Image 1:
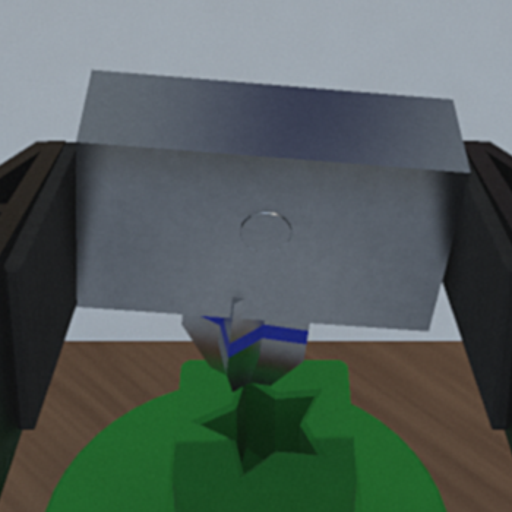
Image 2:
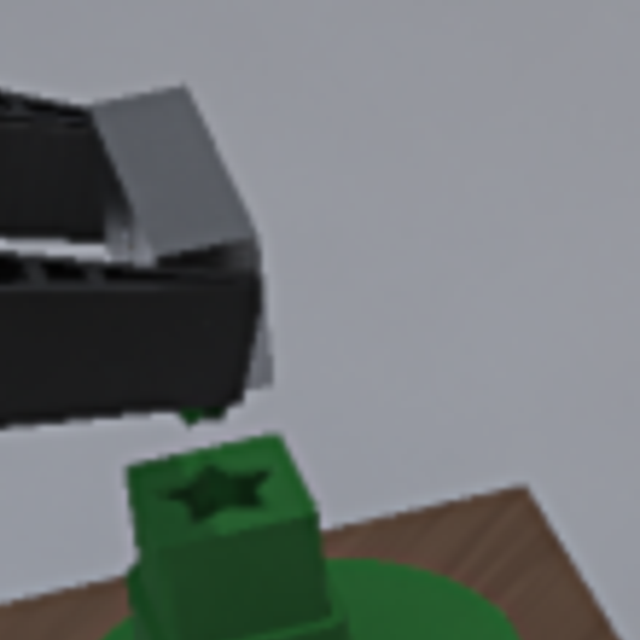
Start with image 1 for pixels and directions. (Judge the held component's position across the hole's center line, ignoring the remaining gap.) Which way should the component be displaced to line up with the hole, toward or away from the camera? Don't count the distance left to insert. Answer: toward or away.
away
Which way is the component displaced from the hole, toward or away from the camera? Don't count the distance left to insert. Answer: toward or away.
toward
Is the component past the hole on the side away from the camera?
No
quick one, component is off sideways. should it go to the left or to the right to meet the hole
to the right
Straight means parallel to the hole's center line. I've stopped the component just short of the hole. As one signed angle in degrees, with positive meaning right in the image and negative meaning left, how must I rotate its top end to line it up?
-6°
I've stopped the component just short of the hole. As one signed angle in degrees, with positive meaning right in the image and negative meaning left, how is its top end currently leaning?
6°
